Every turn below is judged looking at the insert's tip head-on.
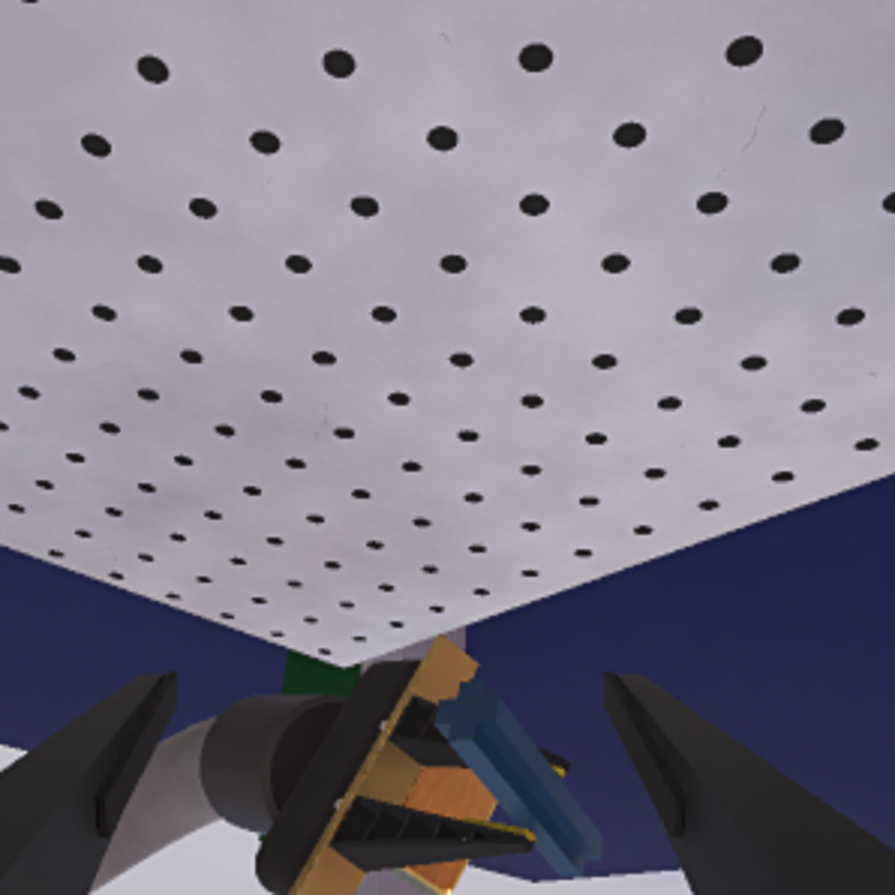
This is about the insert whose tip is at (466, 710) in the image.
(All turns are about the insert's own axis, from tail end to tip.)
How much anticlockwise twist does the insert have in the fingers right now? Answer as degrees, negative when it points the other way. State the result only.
18
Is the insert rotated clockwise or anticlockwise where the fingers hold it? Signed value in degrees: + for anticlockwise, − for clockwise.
18
